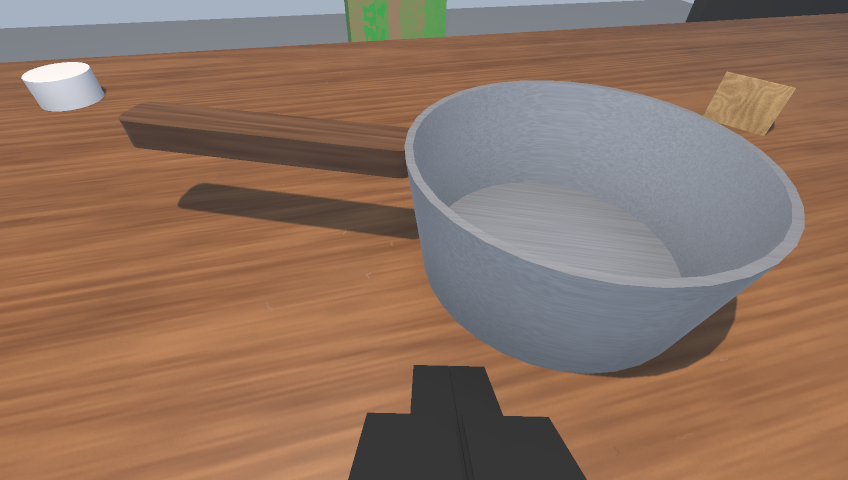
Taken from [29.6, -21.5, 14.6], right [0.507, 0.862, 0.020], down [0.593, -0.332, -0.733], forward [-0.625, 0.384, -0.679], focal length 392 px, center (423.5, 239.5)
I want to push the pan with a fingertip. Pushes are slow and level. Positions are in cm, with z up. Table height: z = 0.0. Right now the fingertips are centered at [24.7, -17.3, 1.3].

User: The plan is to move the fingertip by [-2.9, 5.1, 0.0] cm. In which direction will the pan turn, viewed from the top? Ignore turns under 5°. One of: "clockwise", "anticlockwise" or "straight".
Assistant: straight

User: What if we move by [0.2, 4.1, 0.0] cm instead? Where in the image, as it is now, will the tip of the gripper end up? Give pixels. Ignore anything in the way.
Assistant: [539, 346]

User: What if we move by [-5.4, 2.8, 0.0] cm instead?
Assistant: [435, 267]
